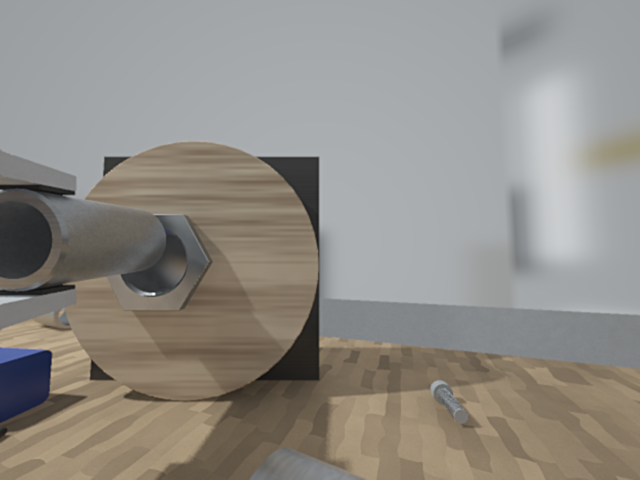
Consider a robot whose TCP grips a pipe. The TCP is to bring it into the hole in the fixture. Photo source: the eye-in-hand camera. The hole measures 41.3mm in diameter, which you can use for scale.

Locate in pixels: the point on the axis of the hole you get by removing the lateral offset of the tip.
(148,261)
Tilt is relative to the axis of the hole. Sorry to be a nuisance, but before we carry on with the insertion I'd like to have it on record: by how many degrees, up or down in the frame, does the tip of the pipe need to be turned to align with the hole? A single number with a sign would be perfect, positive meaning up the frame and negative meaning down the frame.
-4.2°
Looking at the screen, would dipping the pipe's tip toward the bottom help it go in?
Yes
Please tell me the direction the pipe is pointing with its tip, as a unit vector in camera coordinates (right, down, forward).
[0.00, 0.00, 1.00]
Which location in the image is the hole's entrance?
(153,261)
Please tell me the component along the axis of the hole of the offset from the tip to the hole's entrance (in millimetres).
5.0 mm
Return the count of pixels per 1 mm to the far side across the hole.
1.5
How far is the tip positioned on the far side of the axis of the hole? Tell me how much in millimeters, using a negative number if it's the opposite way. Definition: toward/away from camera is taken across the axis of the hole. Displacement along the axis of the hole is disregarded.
9.7
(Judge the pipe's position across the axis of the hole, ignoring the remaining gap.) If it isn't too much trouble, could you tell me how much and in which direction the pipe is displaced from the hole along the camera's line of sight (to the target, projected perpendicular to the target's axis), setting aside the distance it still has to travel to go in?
9.7 mm away from the camera
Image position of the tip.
(134,239)
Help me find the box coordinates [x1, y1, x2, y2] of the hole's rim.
[121, 230, 185, 293]
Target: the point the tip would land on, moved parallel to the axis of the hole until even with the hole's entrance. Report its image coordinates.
(140,240)
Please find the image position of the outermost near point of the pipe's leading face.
(166,241)
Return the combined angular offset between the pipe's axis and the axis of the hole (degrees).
4.2 degrees
